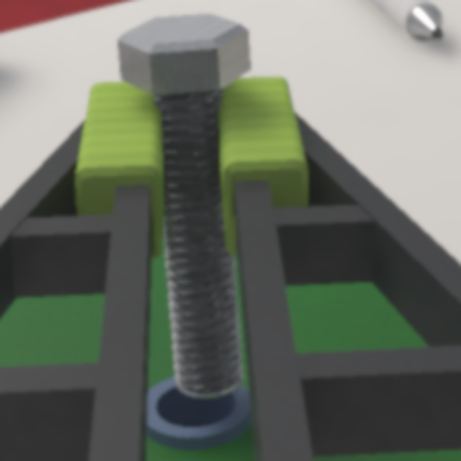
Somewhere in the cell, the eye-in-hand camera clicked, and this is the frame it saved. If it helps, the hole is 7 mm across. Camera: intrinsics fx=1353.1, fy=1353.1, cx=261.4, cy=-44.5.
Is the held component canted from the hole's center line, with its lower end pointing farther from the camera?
No

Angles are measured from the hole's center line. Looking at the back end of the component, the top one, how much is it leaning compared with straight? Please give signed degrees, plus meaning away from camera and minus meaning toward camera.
+2°

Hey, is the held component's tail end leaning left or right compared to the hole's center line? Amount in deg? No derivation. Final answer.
Left, 1°

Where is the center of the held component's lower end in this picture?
[209, 382]

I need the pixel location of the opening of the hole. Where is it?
[195, 404]

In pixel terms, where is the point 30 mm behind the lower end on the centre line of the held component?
[184, 50]

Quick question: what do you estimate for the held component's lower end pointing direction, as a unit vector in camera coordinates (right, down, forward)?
[0.06, 0.97, 0.21]

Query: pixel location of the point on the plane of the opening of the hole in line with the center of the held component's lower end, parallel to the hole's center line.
[210, 398]
